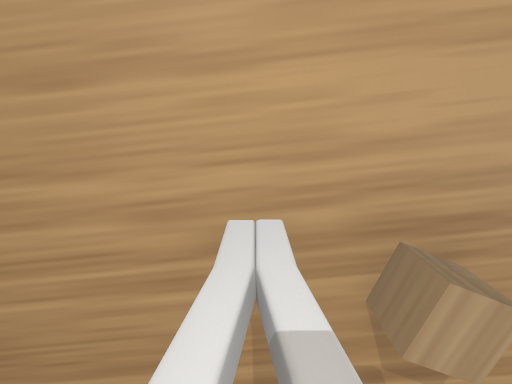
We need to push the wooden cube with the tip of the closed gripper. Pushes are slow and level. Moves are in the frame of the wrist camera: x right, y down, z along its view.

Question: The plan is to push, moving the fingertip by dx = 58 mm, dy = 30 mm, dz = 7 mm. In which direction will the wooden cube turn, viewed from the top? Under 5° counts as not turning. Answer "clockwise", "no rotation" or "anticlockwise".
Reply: anticlockwise

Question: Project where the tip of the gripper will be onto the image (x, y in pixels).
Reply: (419, 319)

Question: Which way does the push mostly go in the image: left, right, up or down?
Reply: right

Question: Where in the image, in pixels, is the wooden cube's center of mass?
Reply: (435, 306)
